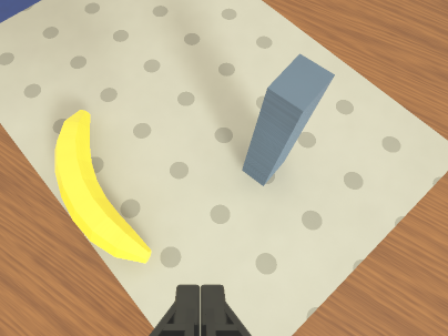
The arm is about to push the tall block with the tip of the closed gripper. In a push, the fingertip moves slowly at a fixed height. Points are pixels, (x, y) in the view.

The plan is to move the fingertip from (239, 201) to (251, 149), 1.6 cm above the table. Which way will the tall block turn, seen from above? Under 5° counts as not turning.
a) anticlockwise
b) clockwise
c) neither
b

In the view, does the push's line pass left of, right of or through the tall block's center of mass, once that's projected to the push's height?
Left of it
